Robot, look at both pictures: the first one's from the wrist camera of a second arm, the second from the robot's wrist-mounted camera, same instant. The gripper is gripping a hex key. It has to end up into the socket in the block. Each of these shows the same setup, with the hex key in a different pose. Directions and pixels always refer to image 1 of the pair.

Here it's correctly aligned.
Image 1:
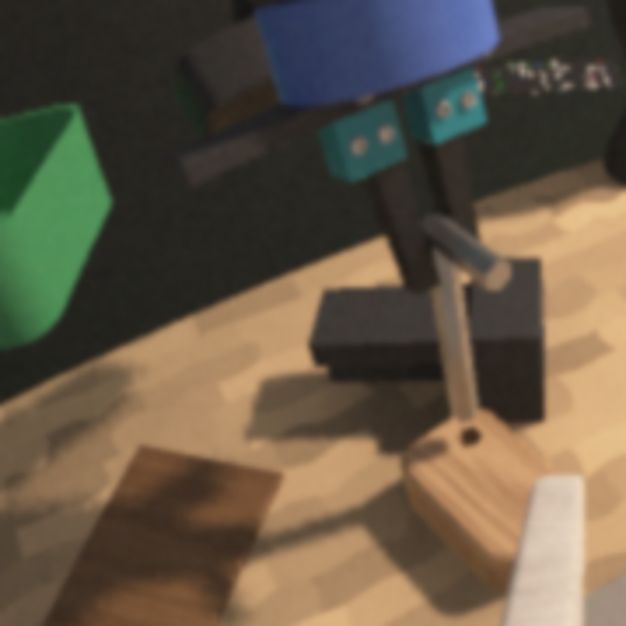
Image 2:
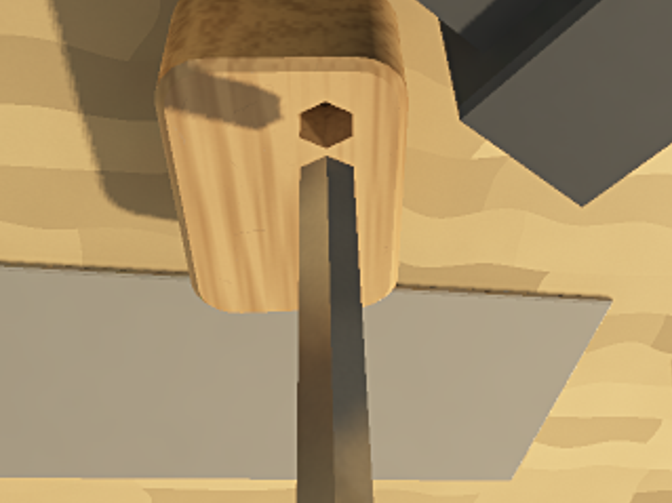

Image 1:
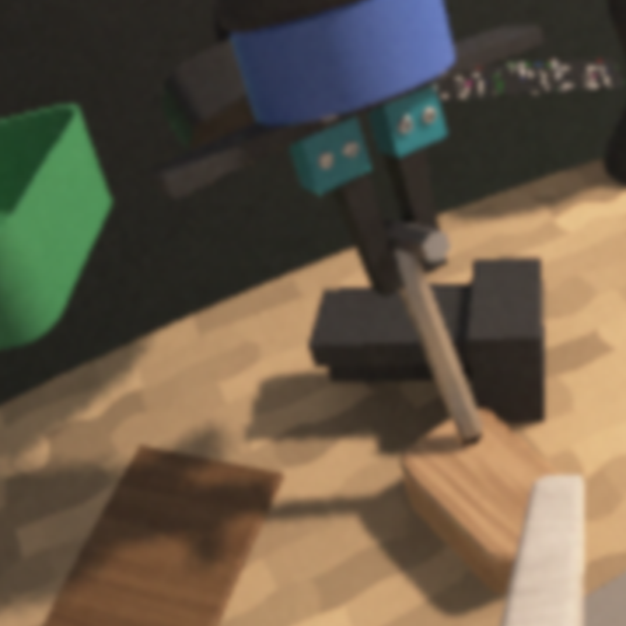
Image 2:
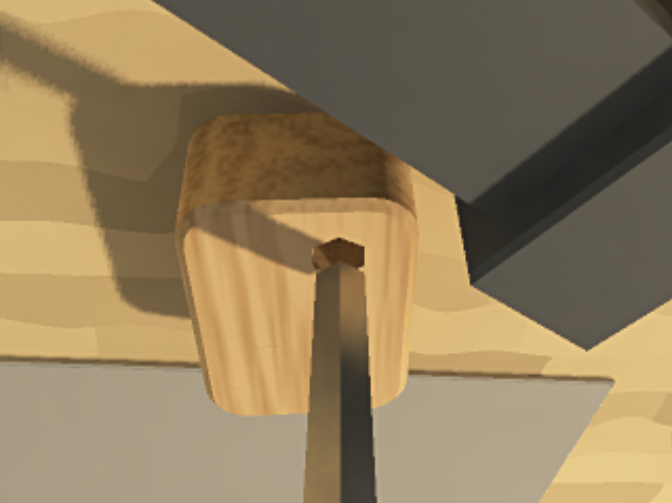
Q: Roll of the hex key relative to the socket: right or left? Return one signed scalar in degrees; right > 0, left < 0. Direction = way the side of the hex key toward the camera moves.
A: 0
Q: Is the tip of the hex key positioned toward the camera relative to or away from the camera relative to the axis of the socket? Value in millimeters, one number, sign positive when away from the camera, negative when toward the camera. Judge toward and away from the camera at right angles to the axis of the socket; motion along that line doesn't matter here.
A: -1.6
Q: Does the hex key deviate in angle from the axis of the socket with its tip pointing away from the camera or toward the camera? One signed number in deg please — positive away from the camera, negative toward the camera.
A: -17
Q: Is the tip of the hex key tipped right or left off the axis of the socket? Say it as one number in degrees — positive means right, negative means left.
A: +11
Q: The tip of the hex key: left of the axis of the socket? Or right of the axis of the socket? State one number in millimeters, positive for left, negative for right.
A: -1.1
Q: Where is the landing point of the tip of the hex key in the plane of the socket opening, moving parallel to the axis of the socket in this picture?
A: (472, 439)
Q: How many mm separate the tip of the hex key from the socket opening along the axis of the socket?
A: 4.0 mm
